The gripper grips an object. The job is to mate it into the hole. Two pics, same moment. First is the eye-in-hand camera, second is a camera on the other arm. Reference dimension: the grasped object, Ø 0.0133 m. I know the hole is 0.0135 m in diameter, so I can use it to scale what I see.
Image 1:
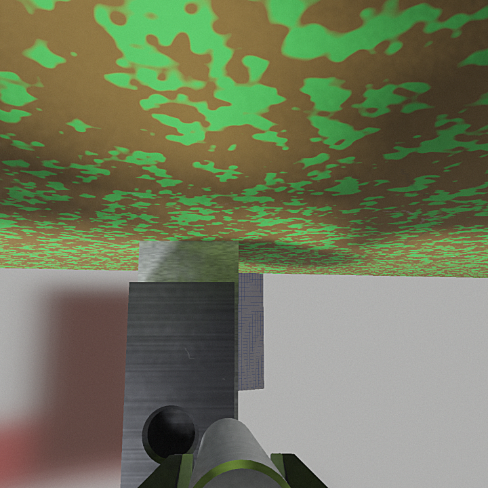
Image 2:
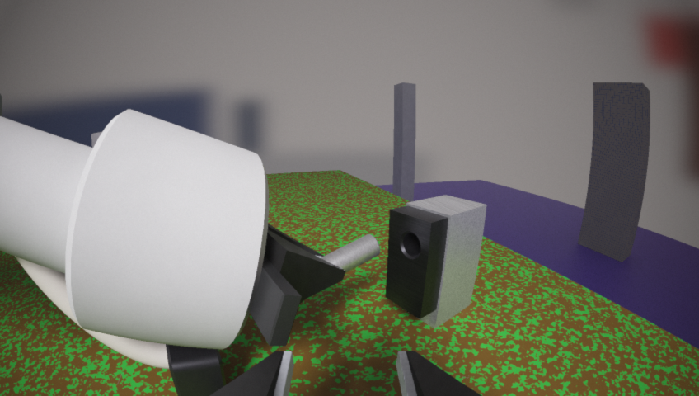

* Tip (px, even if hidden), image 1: x=227, y=447
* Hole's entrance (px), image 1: x=170, y=435
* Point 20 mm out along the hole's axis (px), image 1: x=155, y=469
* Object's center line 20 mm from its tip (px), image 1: x=230, y=464
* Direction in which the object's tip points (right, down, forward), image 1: [-0.06, 0.36, 0.93]
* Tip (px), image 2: x=373, y=244
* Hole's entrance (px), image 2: x=410, y=245
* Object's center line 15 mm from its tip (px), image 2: x=351, y=255
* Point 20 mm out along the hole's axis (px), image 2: x=382, y=254
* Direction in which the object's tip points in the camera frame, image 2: [0.82, -0.35, 0.45]
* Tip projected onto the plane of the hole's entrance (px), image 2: x=390, y=239
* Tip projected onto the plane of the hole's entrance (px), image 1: x=228, y=428
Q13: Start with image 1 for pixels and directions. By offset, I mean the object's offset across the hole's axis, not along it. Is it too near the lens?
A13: Yes
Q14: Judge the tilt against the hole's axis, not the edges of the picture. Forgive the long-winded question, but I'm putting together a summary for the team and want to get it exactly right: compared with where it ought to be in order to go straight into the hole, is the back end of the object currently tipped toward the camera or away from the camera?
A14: Toward
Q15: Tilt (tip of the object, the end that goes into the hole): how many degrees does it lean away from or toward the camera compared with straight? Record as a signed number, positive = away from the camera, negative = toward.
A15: 14°
